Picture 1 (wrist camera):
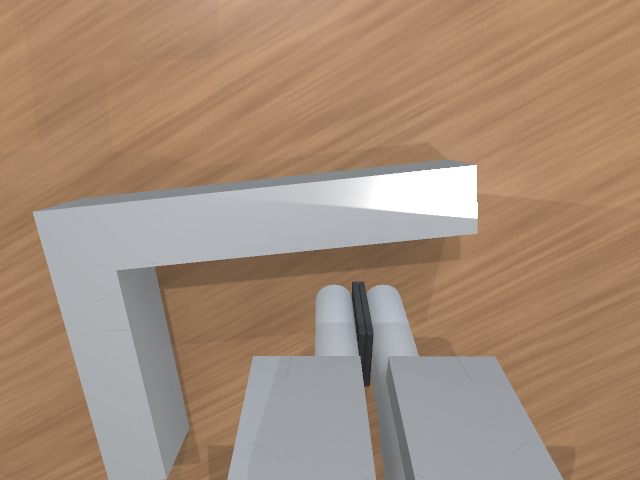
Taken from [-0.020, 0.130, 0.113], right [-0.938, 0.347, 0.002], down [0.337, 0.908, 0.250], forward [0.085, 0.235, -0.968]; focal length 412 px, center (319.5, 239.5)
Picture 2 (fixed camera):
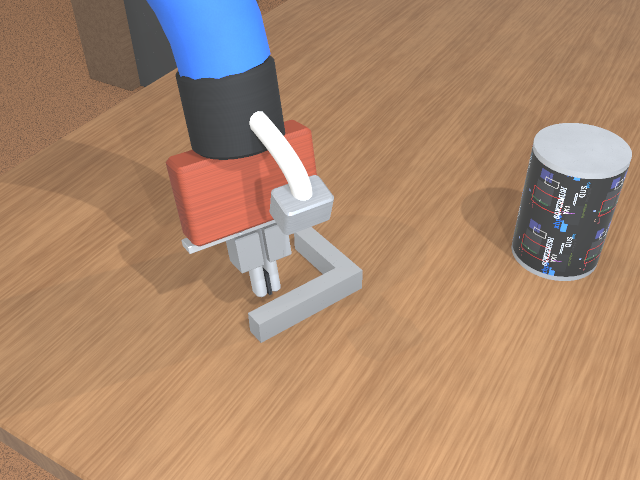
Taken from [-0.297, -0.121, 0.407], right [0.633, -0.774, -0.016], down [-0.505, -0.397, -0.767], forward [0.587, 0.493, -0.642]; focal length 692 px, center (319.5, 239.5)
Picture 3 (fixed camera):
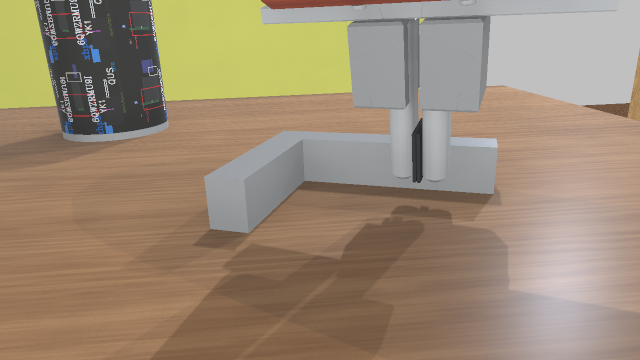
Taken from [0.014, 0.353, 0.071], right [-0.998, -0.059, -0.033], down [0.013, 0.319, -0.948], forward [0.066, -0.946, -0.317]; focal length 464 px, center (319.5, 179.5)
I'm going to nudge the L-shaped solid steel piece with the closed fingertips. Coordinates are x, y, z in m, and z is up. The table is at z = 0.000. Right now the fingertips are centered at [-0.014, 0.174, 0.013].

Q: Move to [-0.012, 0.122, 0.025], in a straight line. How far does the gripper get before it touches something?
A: About 0.012 m

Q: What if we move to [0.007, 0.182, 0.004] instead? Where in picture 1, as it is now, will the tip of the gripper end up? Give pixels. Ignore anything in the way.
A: [293, 340]

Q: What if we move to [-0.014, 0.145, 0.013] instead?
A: [318, 202]
